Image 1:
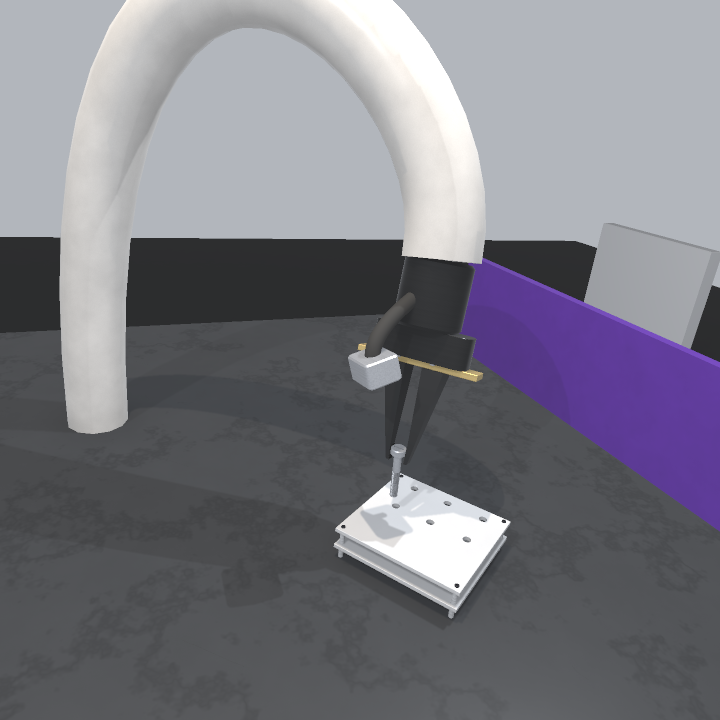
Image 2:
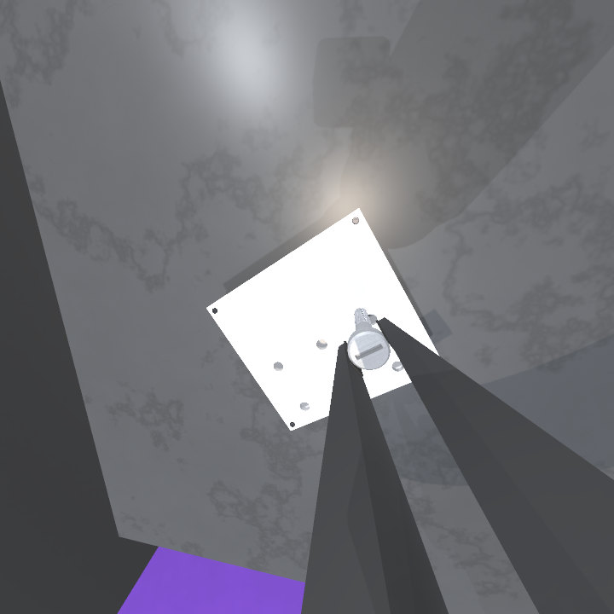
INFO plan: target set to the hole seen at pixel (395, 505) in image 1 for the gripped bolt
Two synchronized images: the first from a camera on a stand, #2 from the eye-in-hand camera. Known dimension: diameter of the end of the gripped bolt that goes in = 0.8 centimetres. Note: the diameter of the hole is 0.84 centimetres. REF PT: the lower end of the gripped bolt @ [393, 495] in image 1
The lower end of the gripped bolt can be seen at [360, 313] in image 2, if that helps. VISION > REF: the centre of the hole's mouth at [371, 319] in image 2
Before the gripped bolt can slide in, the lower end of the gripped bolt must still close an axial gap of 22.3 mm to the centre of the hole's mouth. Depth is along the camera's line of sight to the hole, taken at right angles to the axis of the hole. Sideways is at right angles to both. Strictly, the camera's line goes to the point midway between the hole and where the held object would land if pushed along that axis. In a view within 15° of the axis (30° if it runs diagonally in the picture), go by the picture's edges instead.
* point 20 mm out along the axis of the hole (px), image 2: [374, 329]
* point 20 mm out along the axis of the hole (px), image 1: [398, 489]
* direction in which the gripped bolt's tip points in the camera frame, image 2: [0.18, -0.22, 0.96]
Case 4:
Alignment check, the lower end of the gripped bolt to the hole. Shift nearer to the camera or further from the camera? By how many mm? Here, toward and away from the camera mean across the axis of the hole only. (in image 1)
further, 13.6 mm
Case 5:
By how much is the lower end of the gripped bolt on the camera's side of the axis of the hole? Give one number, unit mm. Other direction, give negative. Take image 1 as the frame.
+13.6
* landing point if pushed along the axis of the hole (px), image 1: [390, 513]
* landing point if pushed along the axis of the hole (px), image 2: [358, 304]
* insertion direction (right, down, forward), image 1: [-0.09, 0.92, 0.39]
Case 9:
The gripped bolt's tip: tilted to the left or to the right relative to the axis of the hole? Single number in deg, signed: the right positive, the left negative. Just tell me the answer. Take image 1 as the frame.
+1
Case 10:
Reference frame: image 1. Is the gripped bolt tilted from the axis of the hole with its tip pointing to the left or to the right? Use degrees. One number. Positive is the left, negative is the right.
-1
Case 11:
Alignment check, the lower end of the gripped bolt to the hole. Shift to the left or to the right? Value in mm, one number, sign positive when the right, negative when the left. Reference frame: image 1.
+3.9
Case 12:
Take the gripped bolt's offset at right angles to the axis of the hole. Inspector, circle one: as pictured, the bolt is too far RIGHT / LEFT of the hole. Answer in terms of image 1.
Left
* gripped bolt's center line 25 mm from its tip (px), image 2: [363, 326]
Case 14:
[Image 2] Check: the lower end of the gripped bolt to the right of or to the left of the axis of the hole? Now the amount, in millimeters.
left, 5.1 mm
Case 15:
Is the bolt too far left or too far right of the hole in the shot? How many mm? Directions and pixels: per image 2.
Left, 5.1 mm
